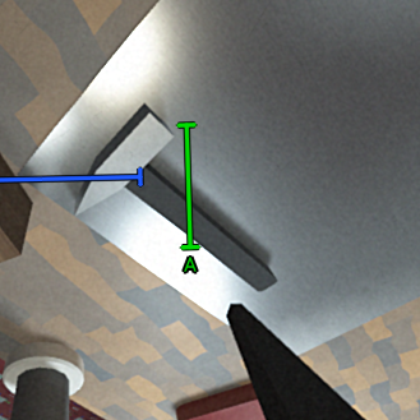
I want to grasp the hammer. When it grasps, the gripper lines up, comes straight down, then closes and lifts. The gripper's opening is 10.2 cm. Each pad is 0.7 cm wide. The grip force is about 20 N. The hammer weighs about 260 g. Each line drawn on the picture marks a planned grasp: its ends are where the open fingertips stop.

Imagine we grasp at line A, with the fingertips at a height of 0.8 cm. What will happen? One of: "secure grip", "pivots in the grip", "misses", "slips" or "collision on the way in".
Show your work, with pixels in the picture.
Open fingertips: [186, 125] and [190, 247]
Way in: clear.
The fingers overlap it by 0.8 cm from their tips.
Width at the pads: 3.2 cm
Once gripped, the pads press on it about 20° from head-on.
Weight: about 260 g
Center of mass: [133, 168], 6.5 cm horizontally from the middle of where it's gripped
That's more twist than the pads can resist.
Answer: pivots in the grip
